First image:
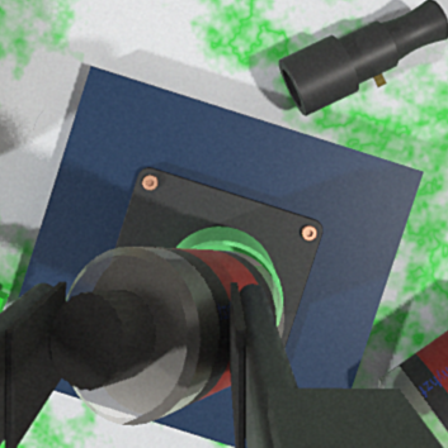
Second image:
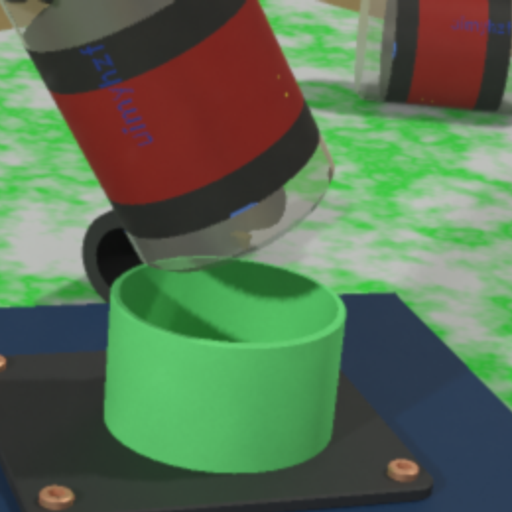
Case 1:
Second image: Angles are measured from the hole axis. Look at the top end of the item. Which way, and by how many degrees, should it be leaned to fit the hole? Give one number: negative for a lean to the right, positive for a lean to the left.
-30°
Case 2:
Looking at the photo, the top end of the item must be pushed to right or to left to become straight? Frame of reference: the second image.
right
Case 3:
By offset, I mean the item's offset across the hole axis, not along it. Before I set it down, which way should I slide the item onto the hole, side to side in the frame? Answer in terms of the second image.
Left
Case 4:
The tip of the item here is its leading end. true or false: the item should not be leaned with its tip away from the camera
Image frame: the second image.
true
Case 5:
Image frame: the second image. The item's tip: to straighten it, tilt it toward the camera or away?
Toward, by 7°.
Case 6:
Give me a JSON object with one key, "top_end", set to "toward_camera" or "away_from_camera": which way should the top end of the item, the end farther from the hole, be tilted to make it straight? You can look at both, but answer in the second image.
{"top_end": "away_from_camera"}
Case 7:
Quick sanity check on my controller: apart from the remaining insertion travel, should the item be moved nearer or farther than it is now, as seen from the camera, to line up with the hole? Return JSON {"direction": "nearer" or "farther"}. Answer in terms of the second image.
{"direction": "nearer"}
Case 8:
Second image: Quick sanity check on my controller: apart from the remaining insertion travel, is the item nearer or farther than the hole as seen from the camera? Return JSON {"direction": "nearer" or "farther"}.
{"direction": "farther"}
